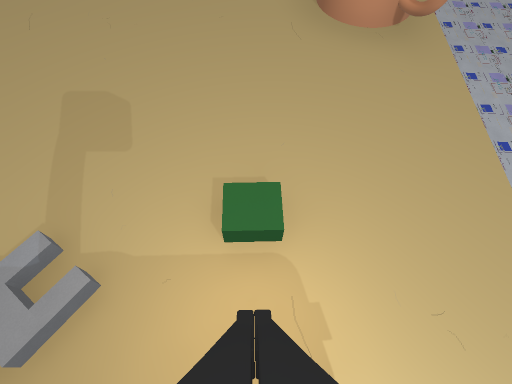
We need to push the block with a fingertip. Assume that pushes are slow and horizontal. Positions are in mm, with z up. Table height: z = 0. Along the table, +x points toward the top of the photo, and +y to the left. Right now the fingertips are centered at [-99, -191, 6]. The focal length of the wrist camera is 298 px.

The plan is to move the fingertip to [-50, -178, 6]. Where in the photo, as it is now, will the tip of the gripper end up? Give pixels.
[229, 221]

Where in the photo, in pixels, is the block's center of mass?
[252, 211]

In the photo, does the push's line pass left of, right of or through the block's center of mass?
Left of it

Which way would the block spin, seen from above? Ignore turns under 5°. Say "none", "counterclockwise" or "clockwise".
clockwise

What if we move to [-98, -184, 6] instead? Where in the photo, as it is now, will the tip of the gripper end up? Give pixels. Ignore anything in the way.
[237, 320]

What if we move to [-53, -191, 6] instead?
[254, 226]

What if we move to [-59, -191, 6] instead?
[254, 237]

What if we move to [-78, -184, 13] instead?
[238, 271]
